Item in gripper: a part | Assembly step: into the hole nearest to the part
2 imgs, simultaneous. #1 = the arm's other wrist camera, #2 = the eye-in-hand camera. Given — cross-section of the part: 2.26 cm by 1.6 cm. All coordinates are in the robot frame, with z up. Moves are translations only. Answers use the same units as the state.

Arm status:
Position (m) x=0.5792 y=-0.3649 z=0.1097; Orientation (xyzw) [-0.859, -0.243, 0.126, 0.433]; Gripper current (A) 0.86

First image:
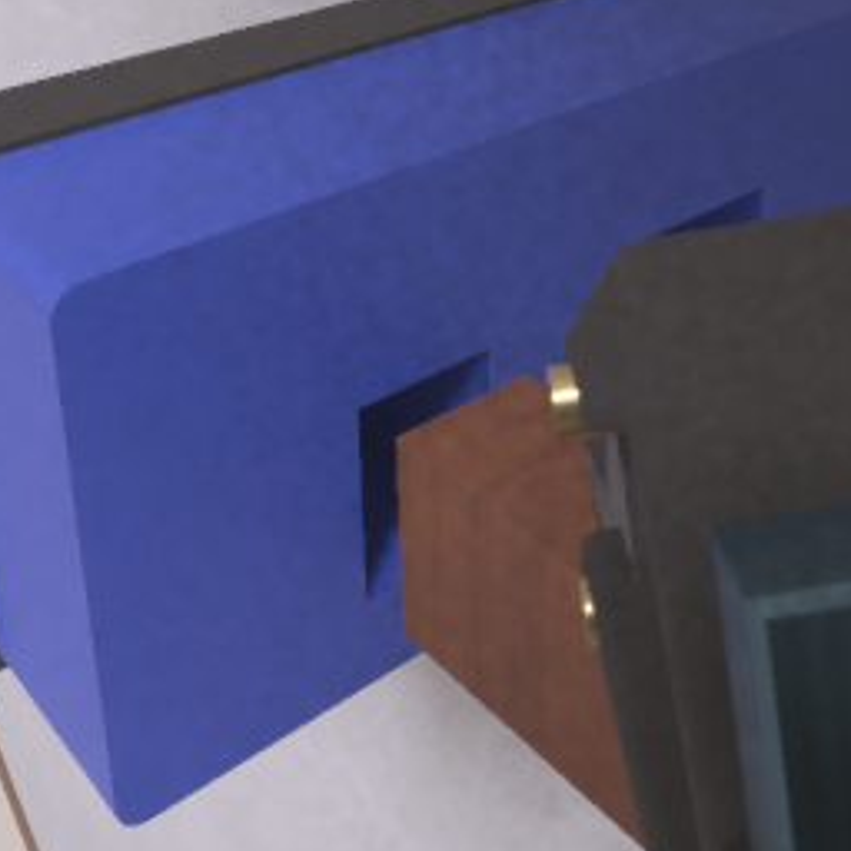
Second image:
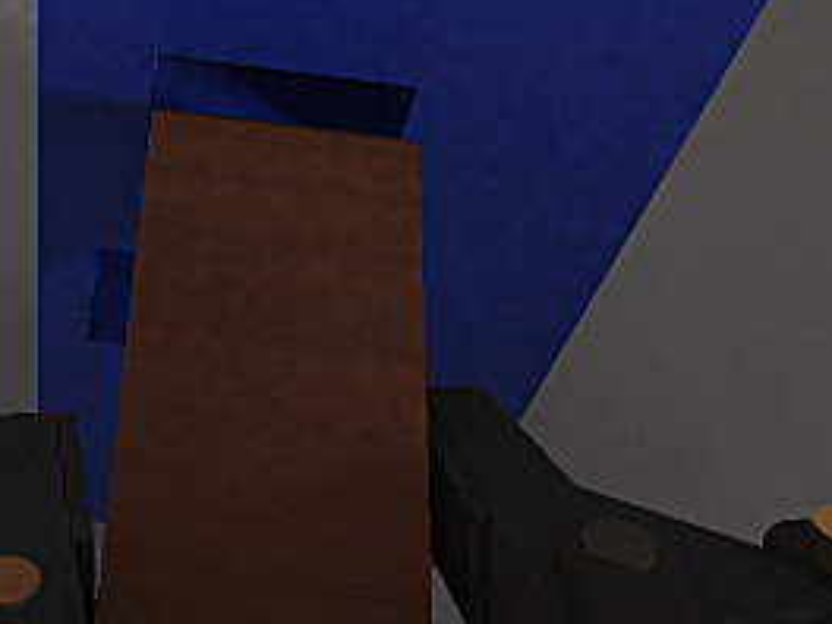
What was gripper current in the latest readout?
0.86 A
